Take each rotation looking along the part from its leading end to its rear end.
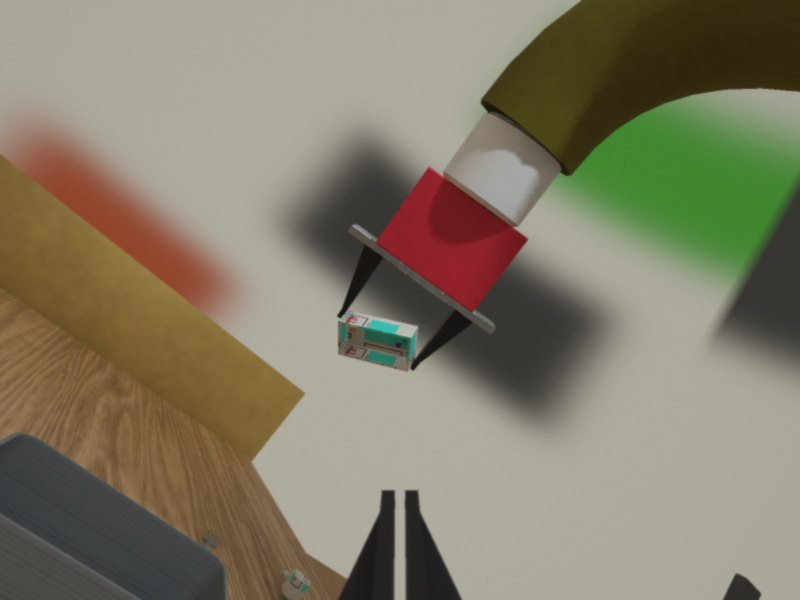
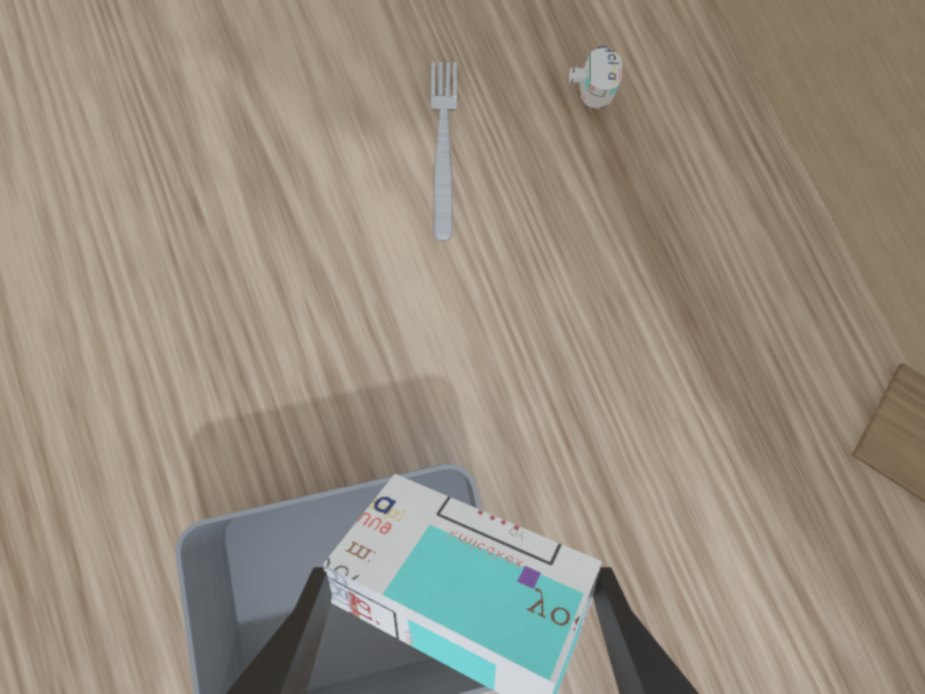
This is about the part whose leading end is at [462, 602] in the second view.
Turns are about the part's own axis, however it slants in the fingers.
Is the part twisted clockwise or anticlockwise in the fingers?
anticlockwise
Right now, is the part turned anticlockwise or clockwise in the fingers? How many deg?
28 deg anticlockwise
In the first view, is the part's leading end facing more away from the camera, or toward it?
toward
